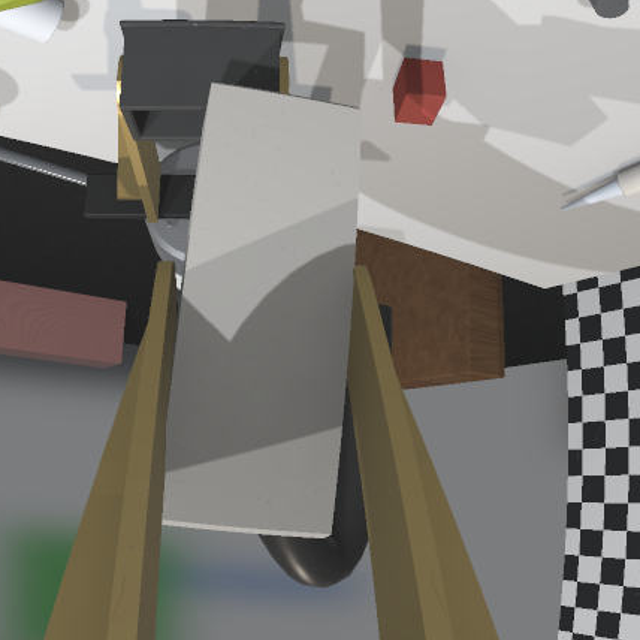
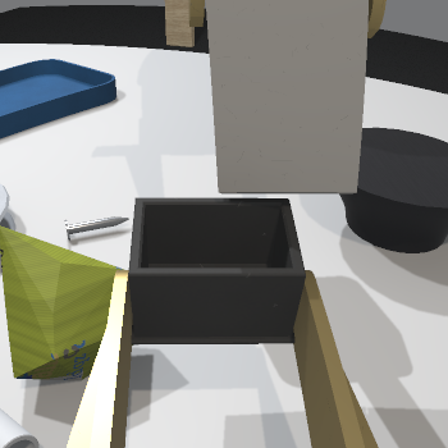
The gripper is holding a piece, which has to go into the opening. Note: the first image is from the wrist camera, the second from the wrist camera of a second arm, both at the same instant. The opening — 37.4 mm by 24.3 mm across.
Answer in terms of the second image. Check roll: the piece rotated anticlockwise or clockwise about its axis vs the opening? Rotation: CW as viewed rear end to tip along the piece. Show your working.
Across its tip, its midline runs from [224, 175] to [345, 175]
Matched to the opening, that would run from [224, 178] to [344, 173]
So it's rolled about 6° clockwise
So: Clockwise
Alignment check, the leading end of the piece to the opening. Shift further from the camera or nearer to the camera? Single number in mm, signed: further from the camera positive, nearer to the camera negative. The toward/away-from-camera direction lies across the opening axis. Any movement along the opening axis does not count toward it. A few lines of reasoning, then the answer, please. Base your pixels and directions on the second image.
The second image: tip at [285, 175], opening at [215, 232]
The first image: tip at [278, 114], opening at [200, 126]
Let g be the gap along the axis, d the offset away from the second image's camera, and s the offset to the right in the second image
s ≈ 17.2 mm
In the second image it looks 17.7 mm out along the axis: 0.75 g + 0.66 d - 0.05 s = 17.7
In the first image it looks -3.8 mm out along the axis: 0.94 g - 0.33 d + 0.04 s = -3.8
Solving: g = 3.6 mm, d = 24.0 mm
So: -24.0
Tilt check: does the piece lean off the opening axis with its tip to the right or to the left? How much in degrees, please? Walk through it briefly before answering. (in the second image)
Tip at [285, 175]
30 mm back along its center line: [285, 75]
If it were straight, that would be at [299, 81]
The difference has a component of 13.3 px to the left
At about 3.89 px/mm, that's 13.3 / 3.89 = 3.4 mm
Its rear end leans asin(3.4 / 30) = 7° that way, so its tip points to the right
So: Right, 7 deg
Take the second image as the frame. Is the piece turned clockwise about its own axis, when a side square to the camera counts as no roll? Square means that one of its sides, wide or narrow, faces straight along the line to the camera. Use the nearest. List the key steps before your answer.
Across its tip, its midline runs from [224, 175] to [345, 175]
Square to the camera, that would run from [225, 174] to [346, 177]
So it's rolled about 3° anticlockwise
So: No
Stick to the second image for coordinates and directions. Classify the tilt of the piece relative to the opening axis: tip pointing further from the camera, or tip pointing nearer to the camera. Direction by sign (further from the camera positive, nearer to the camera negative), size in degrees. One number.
-8
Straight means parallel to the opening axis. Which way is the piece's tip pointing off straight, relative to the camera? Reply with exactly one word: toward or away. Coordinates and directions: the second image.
toward
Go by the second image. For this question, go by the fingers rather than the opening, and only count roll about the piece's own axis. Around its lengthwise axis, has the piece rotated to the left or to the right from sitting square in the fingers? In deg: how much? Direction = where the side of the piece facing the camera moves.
Left, 6 deg
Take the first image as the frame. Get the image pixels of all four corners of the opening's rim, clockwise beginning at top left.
[130, 111], [268, 113], [262, 140], [141, 138]
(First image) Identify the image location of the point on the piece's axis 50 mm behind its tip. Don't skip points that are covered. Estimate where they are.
[260, 302]
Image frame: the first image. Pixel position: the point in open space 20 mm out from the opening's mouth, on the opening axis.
[198, 192]
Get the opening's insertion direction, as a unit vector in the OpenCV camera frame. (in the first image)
[0.02, -1.00, 0.04]
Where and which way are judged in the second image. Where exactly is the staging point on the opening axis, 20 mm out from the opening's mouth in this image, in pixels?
[219, 169]
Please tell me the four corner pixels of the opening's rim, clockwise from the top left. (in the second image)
[145, 203], [280, 204], [293, 266], [140, 266]
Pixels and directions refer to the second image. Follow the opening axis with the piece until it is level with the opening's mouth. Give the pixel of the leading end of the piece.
[284, 185]
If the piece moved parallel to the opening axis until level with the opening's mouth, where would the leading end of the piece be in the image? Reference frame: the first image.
[278, 102]
